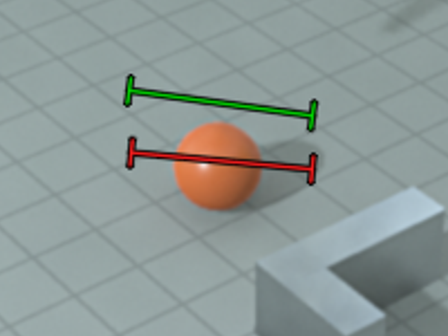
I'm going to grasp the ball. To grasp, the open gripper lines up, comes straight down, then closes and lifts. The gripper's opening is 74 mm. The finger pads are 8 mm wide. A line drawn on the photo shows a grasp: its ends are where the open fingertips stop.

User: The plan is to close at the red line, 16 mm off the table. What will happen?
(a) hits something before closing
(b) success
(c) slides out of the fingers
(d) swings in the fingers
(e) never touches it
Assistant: b
